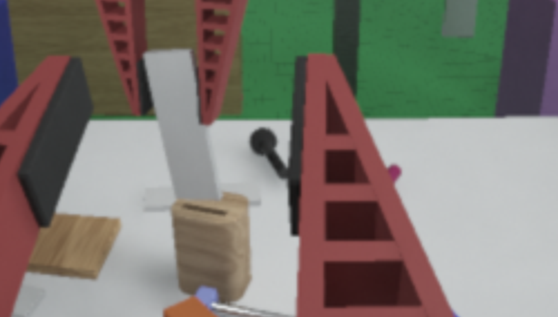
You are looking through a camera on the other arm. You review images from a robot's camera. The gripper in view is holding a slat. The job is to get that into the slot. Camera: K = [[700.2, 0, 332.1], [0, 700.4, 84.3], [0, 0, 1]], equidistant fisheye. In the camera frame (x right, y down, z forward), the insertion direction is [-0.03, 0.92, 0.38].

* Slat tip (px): (199, 197)
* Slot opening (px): (204, 209)
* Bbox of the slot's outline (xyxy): [180, 203, 228, 216]
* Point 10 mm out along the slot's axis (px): (203, 191)
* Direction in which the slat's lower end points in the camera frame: [0.12, 0.93, 0.35]
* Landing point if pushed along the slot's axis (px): (200, 215)
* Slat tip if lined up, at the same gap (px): (203, 192)
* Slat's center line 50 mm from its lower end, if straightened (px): (192, 98)

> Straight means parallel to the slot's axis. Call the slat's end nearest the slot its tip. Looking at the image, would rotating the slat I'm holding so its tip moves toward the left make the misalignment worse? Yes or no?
No

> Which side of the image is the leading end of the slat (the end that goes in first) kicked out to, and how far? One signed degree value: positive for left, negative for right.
-8°

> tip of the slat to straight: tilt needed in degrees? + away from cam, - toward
+4°
